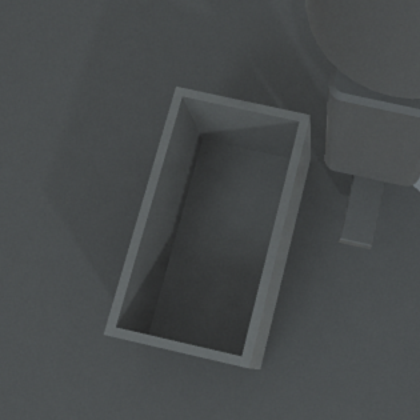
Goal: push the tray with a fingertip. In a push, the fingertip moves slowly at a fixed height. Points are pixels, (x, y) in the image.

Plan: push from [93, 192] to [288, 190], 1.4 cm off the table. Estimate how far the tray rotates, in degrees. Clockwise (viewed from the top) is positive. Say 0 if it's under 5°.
46
